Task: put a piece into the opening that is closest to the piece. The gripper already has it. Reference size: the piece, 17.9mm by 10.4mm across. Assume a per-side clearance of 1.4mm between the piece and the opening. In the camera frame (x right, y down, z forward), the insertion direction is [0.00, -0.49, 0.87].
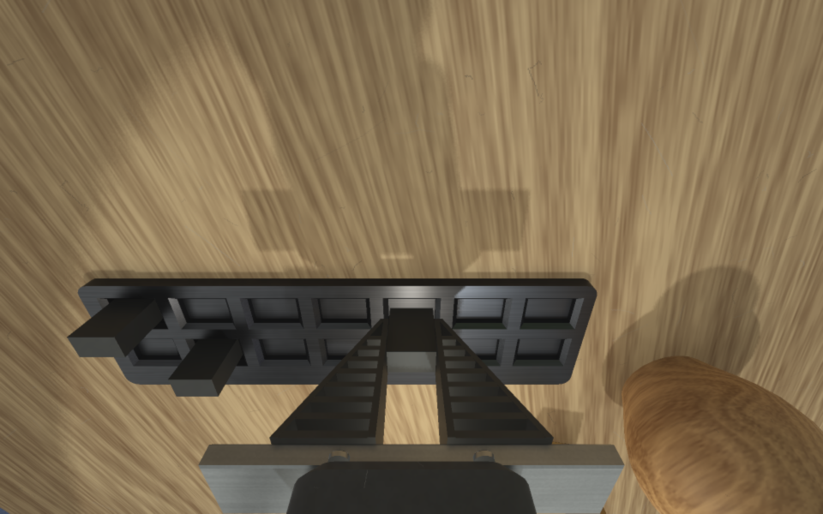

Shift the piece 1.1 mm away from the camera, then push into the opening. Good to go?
Yes. It's already straight, so go ahead.
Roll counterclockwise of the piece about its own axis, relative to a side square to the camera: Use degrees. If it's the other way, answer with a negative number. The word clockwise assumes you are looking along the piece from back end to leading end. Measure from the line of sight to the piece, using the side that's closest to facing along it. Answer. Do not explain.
0.0
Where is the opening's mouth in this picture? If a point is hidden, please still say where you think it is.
(411, 314)
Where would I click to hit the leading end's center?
(411, 317)
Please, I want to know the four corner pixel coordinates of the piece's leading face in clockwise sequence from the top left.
(390, 307), (432, 307), (432, 327), (390, 327)
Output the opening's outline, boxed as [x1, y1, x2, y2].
[387, 301, 436, 325]
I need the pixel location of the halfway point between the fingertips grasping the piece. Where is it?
(411, 330)
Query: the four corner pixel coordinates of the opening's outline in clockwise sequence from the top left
(387, 301), (436, 301), (435, 325), (388, 325)
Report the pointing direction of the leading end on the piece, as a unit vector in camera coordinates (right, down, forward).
[0.00, -0.49, 0.87]
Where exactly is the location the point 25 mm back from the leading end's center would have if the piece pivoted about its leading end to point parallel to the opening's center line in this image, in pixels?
(411, 361)
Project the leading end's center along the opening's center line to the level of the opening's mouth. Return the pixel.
(411, 312)
